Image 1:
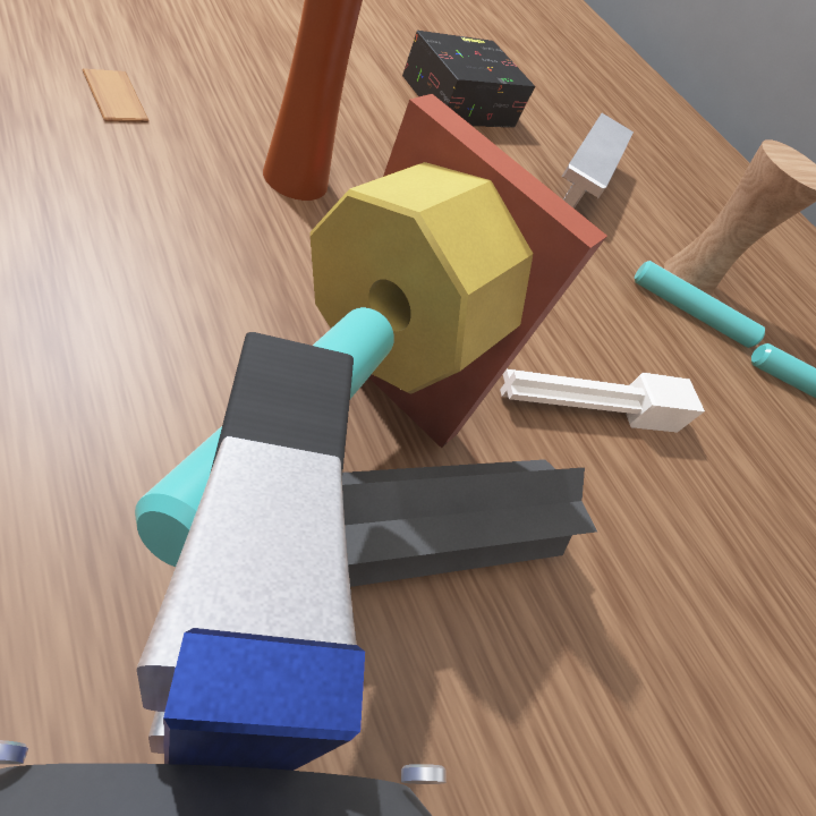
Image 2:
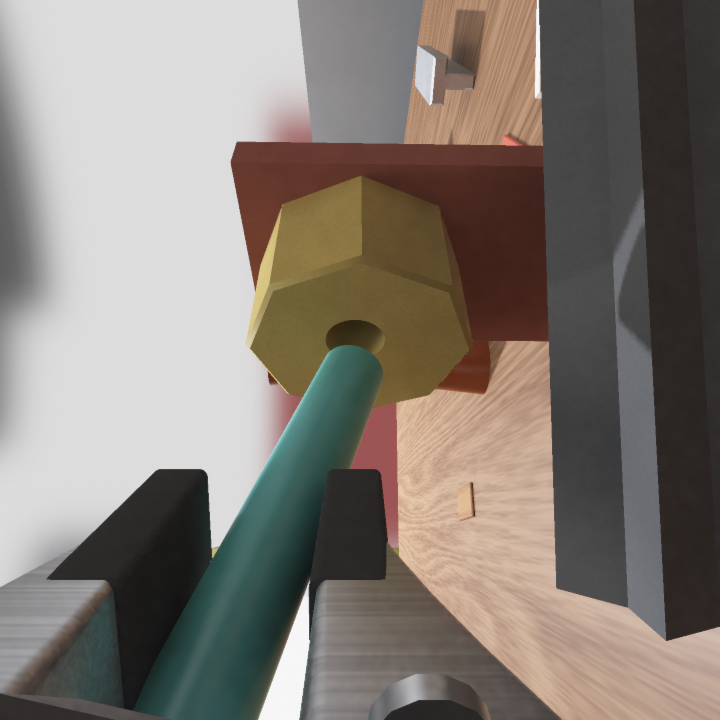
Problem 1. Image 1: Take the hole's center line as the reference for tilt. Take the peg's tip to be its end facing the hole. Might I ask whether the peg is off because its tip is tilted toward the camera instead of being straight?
No
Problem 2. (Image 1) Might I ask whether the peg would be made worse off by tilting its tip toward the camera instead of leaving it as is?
No
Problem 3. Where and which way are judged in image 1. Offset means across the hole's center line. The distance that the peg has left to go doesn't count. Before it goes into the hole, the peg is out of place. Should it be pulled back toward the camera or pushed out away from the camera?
Pushed out
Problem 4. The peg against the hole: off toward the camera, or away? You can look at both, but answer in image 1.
toward the camera
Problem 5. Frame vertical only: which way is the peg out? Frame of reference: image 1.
Toward the bottom
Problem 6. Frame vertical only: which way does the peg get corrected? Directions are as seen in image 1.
Toward the top
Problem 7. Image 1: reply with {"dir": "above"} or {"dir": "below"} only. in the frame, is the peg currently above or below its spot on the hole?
{"dir": "below"}
